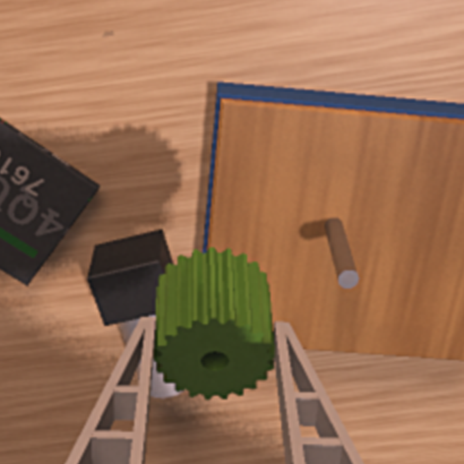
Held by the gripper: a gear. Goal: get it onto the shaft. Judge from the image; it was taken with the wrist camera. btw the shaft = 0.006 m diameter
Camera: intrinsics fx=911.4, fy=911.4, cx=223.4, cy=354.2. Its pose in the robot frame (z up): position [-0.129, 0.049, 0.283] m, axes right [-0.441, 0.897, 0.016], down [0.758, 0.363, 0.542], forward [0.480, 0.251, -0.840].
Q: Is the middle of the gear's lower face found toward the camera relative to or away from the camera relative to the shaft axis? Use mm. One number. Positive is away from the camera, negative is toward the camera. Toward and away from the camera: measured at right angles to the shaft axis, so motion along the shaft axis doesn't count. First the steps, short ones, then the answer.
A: Leading end at (213, 290), shaft at (348, 279)
Gap along the axis ≈ 36.1 mm
Pushed straight on, it lands at (212, 227)
Its miss has a component of 73.3 px toward the camera
Scale that way ≈ 3.18 px/mm
Offset = 73.3 / 3.18 = 23.1 mm
So: -23.1

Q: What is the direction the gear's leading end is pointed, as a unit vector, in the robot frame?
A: [-0.22, -0.12, -0.97]

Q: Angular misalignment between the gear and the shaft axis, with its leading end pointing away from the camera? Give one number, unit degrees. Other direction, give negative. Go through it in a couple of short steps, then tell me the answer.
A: If it were straight, the gear would be seen about 29° from end-on
It's seen about 43° from end-on
Its rear end leans 43 - 29 = 14° away from the camera, so its leading end points toward the camera
So: -14

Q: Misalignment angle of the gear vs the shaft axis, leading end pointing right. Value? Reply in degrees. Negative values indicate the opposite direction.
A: 2

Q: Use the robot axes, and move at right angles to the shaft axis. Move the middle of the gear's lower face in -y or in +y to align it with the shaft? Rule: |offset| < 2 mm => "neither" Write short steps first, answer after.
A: Move right ≈ 35.5 mm, along [-0.59, 0.81, 0.00]
Move away from the camera ≈ 23.1 mm, along [0.81, 0.59, 0.00]
y: 35.5 × 0.81 + 23.1 × 0.59 = 42.4 mm
So: +y

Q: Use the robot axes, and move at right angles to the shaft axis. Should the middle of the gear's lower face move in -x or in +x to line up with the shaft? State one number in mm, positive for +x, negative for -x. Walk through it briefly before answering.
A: Move right ≈ 35.5 mm, along [-0.59, 0.81, 0.00]
Move away from the camera ≈ 23.1 mm, along [0.81, 0.59, 0.00]
x: 35.5 × -0.59 + 23.1 × 0.81 = -2.2 mm
So: -2.2

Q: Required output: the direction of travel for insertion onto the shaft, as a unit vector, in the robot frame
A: [0.00, 0.00, -1.00]

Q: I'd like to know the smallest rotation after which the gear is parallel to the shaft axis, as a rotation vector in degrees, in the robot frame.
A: [7, -13, 0]
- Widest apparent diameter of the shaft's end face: 21 px
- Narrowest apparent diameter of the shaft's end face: 18 px
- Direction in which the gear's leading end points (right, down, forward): [-0.02, -0.73, 0.68]
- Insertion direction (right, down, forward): [-0.02, -0.54, 0.84]
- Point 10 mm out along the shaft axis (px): (353, 296)
